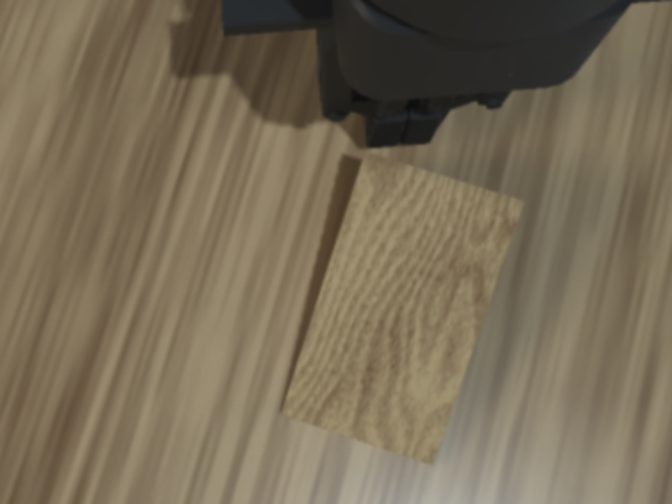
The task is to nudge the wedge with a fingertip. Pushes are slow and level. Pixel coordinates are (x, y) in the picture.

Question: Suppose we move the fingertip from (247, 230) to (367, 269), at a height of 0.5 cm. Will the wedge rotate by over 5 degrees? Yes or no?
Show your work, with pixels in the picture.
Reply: In the picture, it goes mostly right.
The center of mass is at (407, 279).
The push's line passes through the center of mass.
Pushing right, through the center of mass, slides it with almost no turn.
Answer: No
